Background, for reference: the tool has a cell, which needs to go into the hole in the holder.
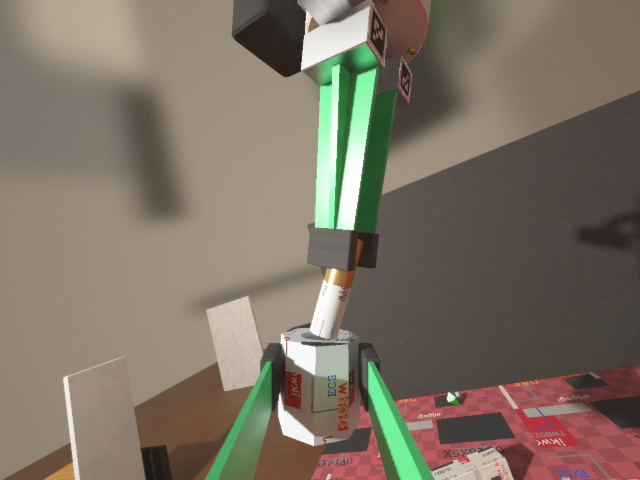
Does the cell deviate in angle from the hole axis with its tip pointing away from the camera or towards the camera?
away
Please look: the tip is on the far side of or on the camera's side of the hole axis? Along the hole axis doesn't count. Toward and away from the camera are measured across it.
camera's side
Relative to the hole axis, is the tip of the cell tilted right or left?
left
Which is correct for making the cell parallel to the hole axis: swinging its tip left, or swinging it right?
right
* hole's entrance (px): [318, 335]
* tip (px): [323, 333]
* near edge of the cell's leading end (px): [323, 338]
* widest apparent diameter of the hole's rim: 28 px
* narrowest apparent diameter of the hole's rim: 7 px
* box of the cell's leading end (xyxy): [309, 327, 337, 339]
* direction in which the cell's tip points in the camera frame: [-0.27, 0.96, -0.04]
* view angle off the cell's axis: 73 deg
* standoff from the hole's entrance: 3 mm
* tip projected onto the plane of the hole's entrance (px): [323, 340]
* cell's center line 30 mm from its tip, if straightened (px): [324, 273]
